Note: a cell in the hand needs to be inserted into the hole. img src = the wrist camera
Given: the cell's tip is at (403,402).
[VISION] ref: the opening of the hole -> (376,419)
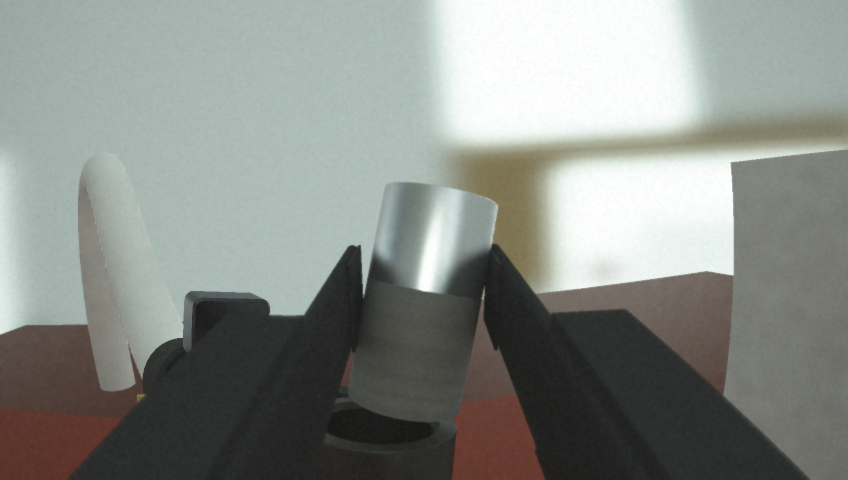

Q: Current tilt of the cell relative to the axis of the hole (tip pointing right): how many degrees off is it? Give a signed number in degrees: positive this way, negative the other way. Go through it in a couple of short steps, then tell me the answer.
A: Tip at (403,402)
50 mm back along its center line: (434,233)
If it were straight, that would be at (414,230)
The difference has a component of 20.5 px right
At about 3.51 px/mm, that's 20.5 / 3.51 = 5.8 mm
Its rear end leans asin(5.8 / 50) = 7° that way, so its tip points left
Answer: -7
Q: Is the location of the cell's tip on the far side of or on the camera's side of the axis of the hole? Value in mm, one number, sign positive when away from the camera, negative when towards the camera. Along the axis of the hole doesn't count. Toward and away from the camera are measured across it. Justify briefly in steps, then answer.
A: Tip at (403,402), hole at (376,419)
Gap along the axis ≈ 7.2 mm
Pushed straight in, it lands at (402,424)
Its miss has a component of 3.3 px towards the camera
Scale that way ≈ 1.13 px/mm
Offset = 3.3 / 1.13 = 2.9 mm
Answer: -2.9
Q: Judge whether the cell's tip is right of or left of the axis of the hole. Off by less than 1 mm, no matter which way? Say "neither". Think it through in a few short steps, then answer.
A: Tip at (403,402), hole at (376,419)
Gap along the axis ≈ 7.2 mm
Pushed straight in, it lands at (402,424)
Its miss has a component of 26.1 px right
Scale that way ≈ 3.36 px/mm
Offset = 26.1 / 3.36 = 7.8 mm
Answer: right
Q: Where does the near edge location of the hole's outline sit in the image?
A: (373,441)
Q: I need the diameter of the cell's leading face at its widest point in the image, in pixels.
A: 113 px
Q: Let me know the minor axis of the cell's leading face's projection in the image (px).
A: 33 px
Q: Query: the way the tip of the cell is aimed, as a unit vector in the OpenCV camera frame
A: [-0.18, 0.98, -0.05]
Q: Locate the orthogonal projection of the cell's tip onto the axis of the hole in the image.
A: (377,397)
